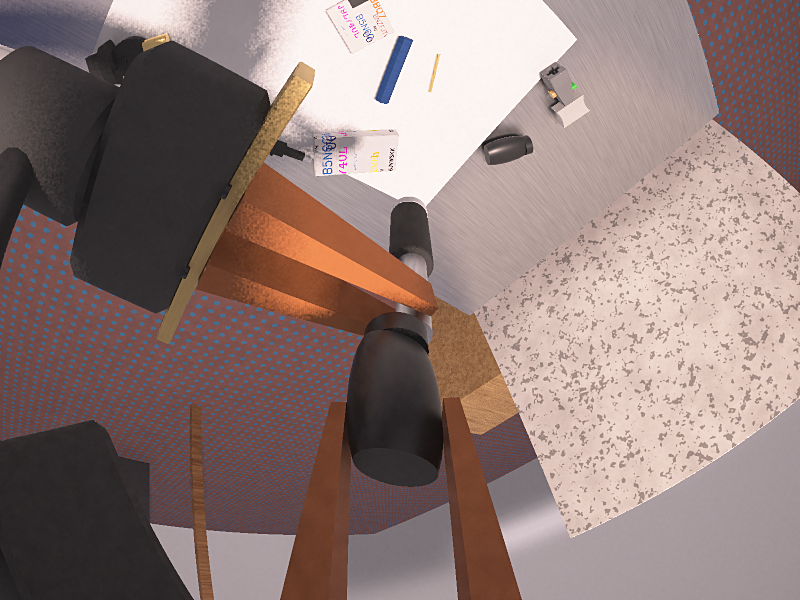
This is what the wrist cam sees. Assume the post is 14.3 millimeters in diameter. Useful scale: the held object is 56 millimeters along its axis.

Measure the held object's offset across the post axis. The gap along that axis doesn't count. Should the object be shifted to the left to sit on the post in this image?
No

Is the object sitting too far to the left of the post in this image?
Yes

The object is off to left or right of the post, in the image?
Left

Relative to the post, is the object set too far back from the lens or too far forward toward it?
Too far forward toward the lens, 2.6 mm.

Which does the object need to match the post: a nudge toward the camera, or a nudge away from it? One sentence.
It needs a nudge away from the camera.

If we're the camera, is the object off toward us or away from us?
toward us
